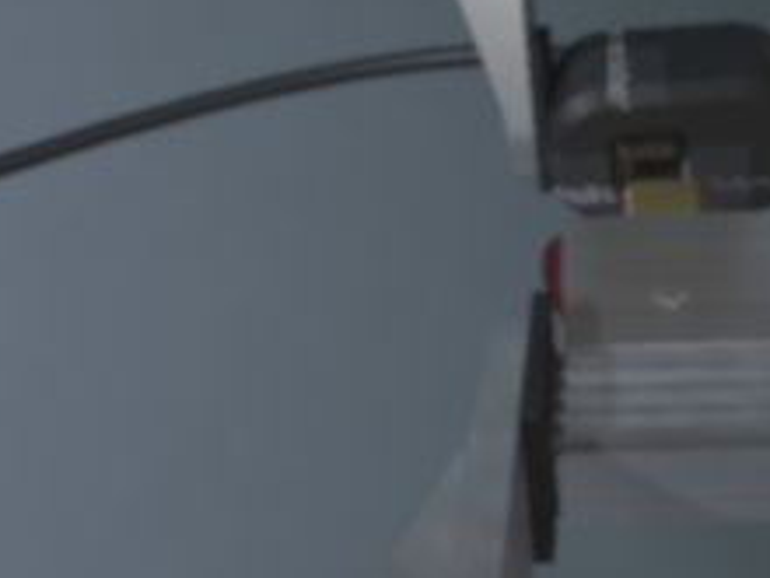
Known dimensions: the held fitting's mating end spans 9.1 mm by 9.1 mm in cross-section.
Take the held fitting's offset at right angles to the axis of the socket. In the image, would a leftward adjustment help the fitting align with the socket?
Yes
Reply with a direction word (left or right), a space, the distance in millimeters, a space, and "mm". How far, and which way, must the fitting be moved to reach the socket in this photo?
left 1 mm
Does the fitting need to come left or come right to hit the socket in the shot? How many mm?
Left, 1 mm
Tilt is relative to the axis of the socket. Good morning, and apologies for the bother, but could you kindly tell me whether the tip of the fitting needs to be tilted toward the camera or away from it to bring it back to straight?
Toward
